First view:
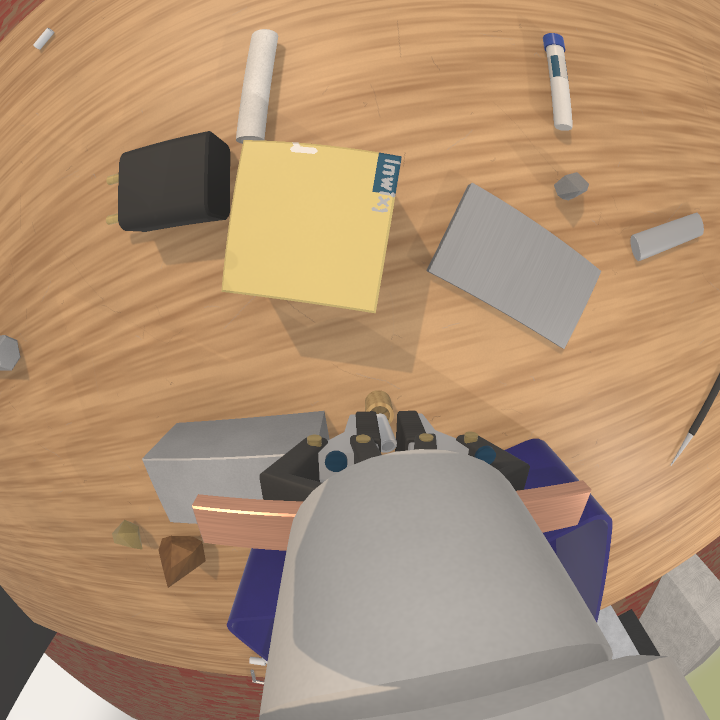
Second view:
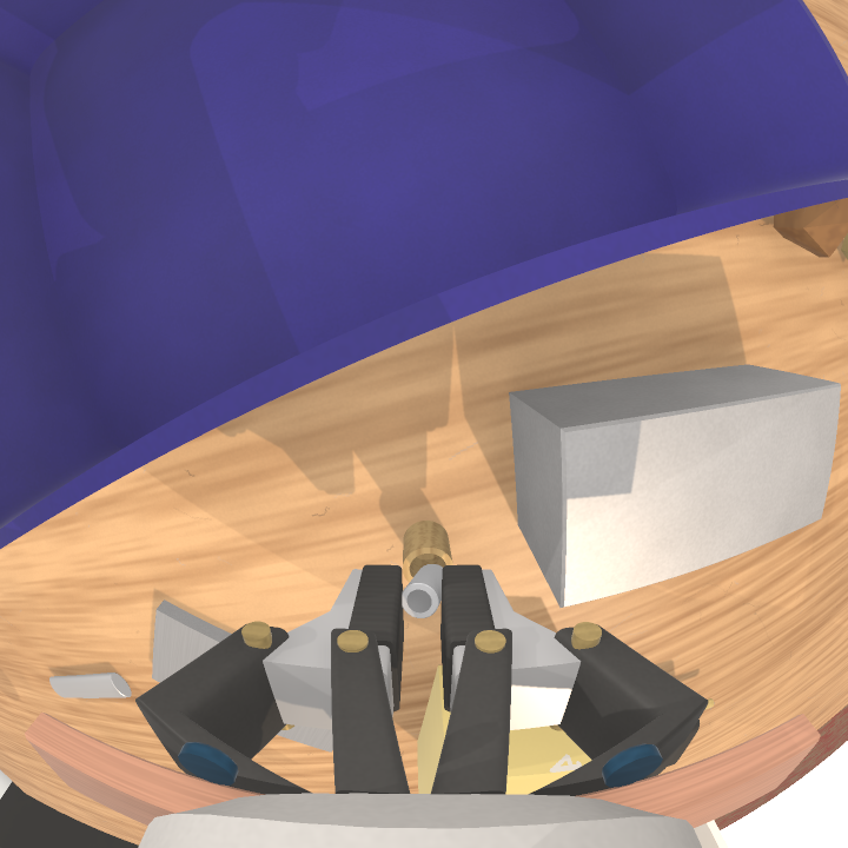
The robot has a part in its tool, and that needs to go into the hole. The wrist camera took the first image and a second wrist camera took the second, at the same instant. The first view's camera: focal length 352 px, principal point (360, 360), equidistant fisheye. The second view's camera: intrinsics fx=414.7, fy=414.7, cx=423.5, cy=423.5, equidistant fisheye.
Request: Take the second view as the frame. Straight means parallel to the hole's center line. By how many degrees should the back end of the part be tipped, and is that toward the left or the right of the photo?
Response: 12°, toward the right.

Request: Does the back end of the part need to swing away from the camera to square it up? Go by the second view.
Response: Yes

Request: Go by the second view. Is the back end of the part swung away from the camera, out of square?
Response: No

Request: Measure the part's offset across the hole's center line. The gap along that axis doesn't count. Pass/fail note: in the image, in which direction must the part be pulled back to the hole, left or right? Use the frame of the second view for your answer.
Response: Left

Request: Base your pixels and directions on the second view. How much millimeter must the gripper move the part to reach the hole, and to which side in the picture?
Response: 1 mm to the left

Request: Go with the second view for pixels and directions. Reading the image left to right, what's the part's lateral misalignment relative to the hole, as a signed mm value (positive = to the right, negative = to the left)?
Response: +1 mm
